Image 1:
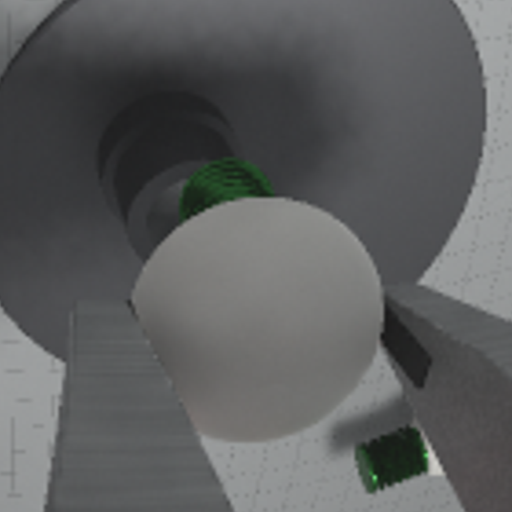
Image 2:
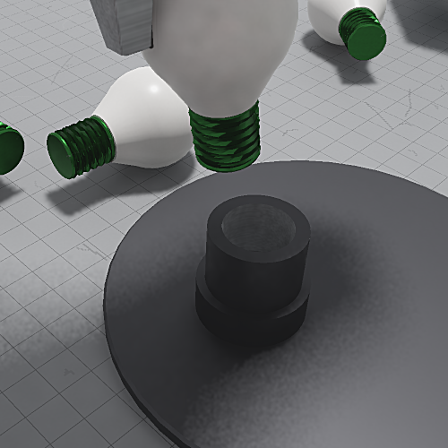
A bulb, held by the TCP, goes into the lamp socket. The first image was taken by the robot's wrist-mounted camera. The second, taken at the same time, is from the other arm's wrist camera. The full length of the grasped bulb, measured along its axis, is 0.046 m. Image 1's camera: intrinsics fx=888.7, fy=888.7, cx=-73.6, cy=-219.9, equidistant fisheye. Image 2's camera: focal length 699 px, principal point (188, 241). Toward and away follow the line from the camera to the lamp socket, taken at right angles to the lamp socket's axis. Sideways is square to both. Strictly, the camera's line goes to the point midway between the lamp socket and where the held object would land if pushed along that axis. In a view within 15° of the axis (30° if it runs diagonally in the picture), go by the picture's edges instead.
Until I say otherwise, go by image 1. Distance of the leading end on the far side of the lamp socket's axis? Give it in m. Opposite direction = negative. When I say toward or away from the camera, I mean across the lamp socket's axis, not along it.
-0.0094
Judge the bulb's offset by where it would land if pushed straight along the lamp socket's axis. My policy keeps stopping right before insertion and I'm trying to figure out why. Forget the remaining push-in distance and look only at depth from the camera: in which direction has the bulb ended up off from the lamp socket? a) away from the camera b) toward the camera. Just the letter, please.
b
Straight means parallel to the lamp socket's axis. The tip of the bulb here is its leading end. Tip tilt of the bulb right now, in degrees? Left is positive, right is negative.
-6°
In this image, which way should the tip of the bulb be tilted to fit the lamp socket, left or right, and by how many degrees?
Left, 6 degrees
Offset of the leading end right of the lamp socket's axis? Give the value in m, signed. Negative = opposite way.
+0.0057
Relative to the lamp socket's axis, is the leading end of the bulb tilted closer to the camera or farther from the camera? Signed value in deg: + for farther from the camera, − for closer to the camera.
+6
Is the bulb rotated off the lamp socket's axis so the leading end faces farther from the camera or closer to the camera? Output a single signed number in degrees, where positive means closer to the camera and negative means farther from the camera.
-6
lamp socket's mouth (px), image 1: (193, 218)
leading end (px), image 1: (225, 198)
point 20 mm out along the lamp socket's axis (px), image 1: (222, 287)
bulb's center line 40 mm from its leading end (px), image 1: (265, 365)
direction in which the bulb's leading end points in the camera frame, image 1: [0.19, -0.02, 0.98]
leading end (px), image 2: (227, 152)
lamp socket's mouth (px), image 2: (258, 226)
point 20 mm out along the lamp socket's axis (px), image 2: (267, 148)
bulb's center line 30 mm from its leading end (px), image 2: (215, 20)
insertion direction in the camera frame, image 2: [-0.01, 0.74, 0.67]
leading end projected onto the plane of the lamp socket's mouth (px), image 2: (224, 200)
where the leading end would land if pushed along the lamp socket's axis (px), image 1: (204, 159)
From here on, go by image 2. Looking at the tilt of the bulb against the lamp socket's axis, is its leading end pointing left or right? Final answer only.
right
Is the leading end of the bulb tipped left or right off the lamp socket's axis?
right
